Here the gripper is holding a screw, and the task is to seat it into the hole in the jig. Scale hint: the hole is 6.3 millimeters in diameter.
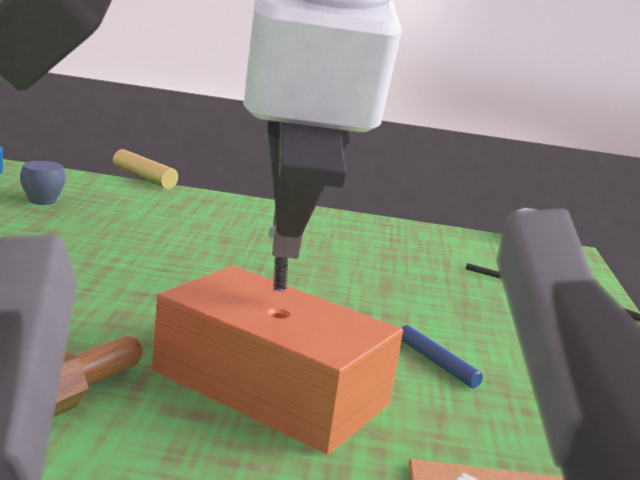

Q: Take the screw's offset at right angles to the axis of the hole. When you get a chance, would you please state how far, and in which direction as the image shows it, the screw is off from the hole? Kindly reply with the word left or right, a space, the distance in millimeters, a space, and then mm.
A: left 0.7 mm
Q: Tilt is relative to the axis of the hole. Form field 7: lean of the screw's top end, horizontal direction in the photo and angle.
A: Left, 4°
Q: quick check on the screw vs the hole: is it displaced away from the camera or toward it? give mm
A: away from the camera, 7.7 mm
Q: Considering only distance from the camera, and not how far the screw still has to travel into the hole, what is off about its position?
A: It is too far from the camera
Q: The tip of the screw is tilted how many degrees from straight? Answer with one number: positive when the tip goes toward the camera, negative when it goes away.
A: +27°
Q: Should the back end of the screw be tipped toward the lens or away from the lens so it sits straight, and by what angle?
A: Toward the lens, 27°
